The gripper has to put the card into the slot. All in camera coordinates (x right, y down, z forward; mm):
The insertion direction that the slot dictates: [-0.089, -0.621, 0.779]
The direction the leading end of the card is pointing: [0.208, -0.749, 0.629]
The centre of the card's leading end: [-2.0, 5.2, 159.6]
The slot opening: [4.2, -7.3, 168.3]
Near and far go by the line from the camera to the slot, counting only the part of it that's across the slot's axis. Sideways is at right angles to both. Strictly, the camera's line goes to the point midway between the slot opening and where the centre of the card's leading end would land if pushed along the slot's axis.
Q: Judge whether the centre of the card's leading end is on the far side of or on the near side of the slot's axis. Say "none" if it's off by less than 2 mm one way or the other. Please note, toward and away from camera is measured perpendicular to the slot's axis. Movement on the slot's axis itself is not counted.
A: Far side

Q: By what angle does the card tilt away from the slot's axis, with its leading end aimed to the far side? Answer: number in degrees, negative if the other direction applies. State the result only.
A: -10

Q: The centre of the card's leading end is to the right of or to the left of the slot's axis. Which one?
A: Left

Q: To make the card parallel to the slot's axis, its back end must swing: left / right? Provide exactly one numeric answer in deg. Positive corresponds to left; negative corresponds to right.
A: -18
